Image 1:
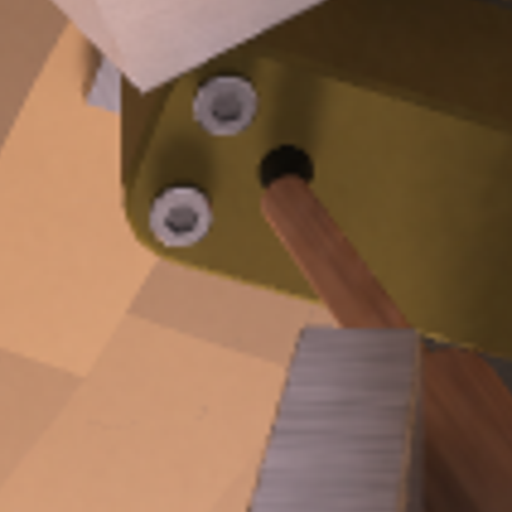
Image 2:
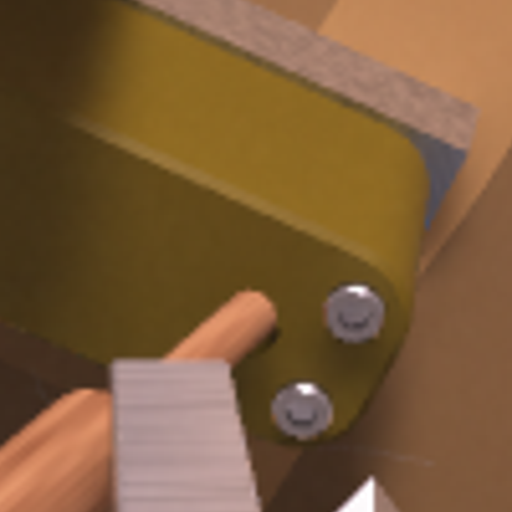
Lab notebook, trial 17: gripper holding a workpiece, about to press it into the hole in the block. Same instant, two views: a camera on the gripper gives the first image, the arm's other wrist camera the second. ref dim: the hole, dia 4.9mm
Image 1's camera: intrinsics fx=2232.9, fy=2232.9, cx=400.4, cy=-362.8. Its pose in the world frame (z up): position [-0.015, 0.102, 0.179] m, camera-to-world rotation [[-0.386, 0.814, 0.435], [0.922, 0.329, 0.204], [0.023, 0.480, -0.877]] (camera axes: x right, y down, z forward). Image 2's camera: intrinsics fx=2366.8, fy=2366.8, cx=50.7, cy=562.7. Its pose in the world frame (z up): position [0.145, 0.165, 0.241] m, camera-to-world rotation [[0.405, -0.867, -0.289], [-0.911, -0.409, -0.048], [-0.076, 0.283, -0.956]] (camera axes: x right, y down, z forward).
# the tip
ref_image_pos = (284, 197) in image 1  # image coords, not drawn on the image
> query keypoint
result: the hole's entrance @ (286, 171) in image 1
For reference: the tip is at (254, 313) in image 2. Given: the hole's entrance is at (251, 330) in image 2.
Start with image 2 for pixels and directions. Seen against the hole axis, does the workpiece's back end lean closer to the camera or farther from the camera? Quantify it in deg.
0°
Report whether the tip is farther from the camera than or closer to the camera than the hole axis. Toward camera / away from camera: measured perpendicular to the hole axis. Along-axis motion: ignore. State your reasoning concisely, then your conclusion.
Image 2: tip at (254, 313), hole at (251, 330)
Image 1: tip at (284, 197), hole at (286, 171)
Let g be the gap along the axis, d the offset away from image 2's camera, and s the offset to the right in image 2
s ≈ -0.2 mm
In image 2 it looks -1.6 mm out along the axis: 0.45 g + 0.9 d = -1.6
In image 1 it looks 2.1 mm out along the axis: 0.46 g - 0.84 d - 0.29 s = 2.1
Solving: g = 0.6 mm, d = -2.1 mm
=> Closer
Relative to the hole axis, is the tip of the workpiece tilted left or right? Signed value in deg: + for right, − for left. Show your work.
Tip at (254, 313)
30 mm back along its center line: (111, 441)
If it were straight, that would be at (209, 476)
The difference has a component of 104.5 px left
At about 12.76 px/mm, that's 104.5 / 12.76 = 8.2 mm
Its back end leans asin(8.2 / 30) = 16° that way, so its tip points right
=> 16
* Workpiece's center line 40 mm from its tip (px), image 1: (479, 475)
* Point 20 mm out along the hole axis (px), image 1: (306, 290)
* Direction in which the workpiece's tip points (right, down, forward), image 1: [-0.39, -0.27, 0.88]
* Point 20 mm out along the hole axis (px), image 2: (222, 436)
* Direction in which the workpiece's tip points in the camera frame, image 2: [0.44, -0.42, 0.79]
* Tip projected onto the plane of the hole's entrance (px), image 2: (254, 309)
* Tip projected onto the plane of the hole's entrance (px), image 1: (283, 193)
